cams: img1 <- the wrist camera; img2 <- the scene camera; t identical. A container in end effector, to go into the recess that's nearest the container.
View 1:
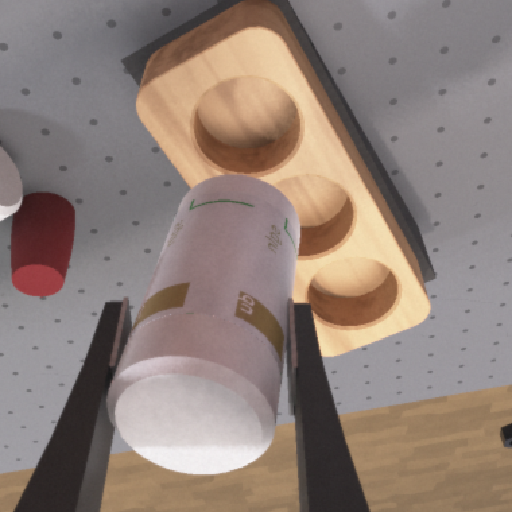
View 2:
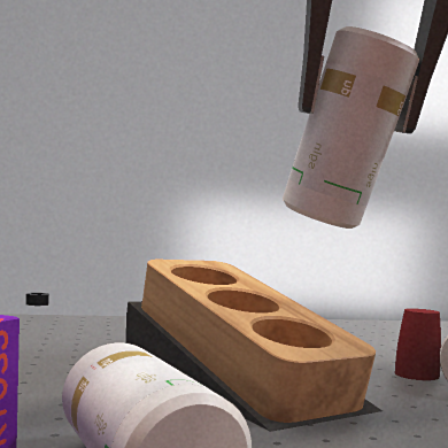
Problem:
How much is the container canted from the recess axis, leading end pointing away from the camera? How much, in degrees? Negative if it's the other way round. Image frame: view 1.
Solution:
1
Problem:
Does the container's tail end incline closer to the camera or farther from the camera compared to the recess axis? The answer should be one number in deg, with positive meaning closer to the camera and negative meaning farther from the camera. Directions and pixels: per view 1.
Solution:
1
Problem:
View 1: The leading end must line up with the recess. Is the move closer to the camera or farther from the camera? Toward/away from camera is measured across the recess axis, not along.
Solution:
Closer
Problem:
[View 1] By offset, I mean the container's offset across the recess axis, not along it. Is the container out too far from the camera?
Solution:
Yes
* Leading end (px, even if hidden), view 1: x=239, y=223
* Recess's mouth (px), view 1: x=247, y=129
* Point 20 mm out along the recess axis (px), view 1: x=246, y=165
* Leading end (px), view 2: x=319, y=216
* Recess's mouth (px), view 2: x=292, y=331
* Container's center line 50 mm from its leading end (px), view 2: x=366, y=78
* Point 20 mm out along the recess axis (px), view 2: x=302, y=280
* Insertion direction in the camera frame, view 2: [-0.19, 0.95, 0.25]
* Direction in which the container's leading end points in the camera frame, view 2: [-0.32, 0.92, 0.25]
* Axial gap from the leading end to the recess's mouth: 44.4 mm
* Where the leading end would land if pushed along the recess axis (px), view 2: x=296, y=330
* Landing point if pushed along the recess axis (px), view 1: x=241, y=134
